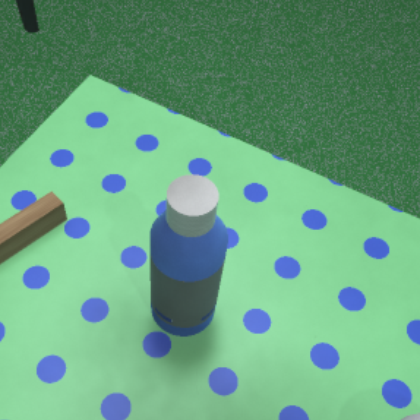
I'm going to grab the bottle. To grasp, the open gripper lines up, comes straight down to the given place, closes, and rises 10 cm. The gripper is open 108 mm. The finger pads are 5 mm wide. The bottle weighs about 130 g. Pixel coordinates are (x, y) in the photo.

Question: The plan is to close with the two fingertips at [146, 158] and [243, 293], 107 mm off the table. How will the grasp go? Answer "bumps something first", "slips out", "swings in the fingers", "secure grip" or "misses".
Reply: secure grip
